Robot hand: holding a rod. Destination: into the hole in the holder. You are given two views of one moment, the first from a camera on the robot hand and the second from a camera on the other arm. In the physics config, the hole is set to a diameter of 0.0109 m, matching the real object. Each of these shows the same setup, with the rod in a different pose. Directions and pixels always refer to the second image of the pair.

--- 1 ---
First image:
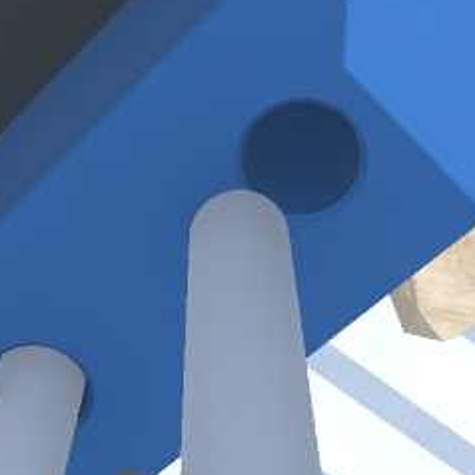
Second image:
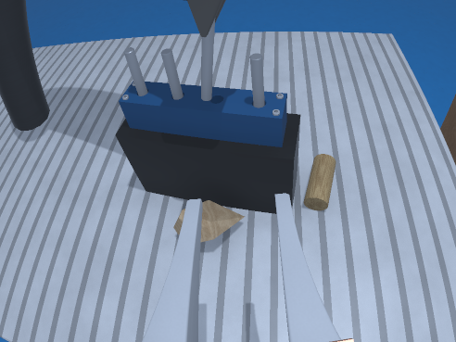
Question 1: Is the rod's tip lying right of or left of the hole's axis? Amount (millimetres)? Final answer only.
8.6 mm left
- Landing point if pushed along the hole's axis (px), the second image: (206, 98)

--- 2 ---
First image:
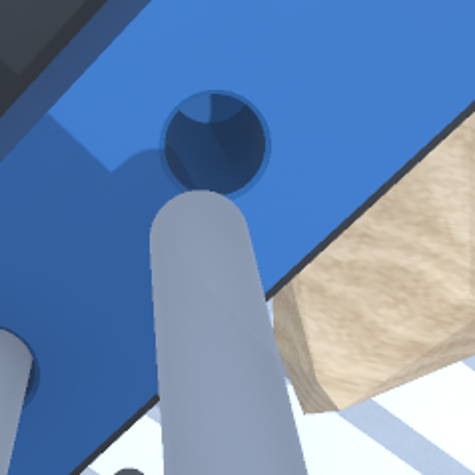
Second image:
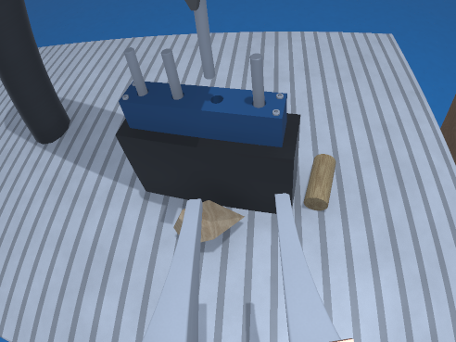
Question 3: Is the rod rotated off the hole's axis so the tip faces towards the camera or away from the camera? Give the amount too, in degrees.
2.1° away
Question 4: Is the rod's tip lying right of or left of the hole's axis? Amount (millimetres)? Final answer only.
2.5 mm left
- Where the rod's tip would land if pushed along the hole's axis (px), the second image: (213, 98)

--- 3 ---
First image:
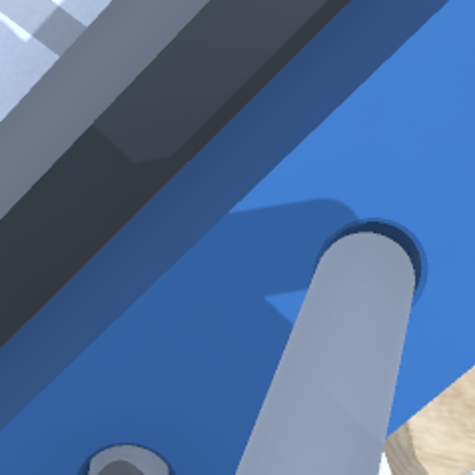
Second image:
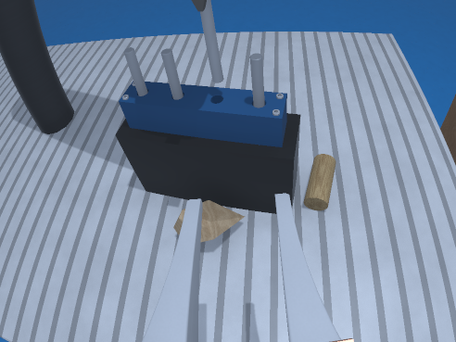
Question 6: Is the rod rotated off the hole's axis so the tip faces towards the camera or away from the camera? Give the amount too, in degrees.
10.4° towards
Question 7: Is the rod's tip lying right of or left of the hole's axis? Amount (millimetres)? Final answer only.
3.9 mm right
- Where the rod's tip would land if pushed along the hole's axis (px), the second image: (220, 95)

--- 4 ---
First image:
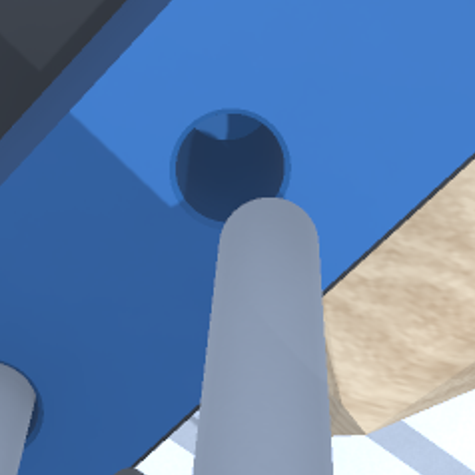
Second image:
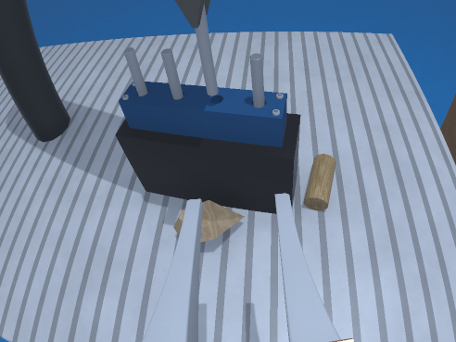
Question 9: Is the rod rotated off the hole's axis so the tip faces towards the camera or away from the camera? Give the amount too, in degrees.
2.4° towards
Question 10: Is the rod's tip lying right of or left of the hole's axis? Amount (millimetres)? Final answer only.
2.2 mm left
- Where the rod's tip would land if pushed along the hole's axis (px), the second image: (214, 102)

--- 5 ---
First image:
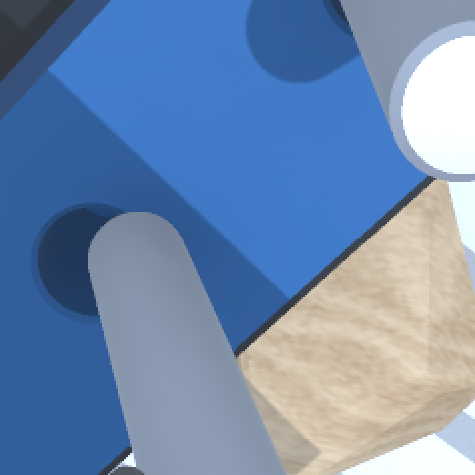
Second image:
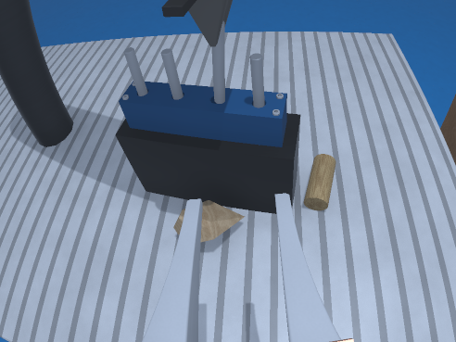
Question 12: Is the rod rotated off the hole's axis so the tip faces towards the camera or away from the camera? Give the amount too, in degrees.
7.1° away
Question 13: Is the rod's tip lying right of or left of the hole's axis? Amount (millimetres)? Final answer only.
2.4 mm right
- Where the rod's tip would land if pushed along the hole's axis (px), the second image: (220, 100)

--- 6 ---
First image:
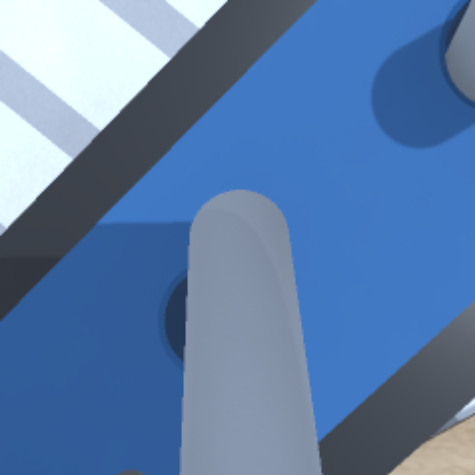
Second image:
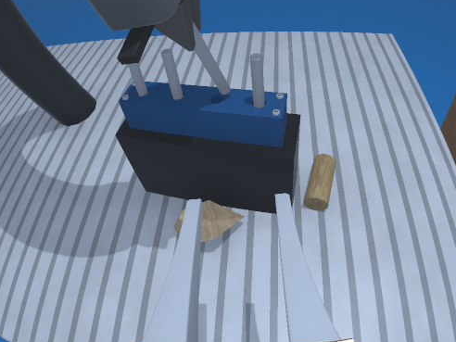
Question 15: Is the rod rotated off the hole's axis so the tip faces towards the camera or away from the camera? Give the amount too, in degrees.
12.7° away
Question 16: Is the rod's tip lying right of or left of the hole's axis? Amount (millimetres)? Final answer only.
8.5 mm right
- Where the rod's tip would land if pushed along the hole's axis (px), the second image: (226, 96)
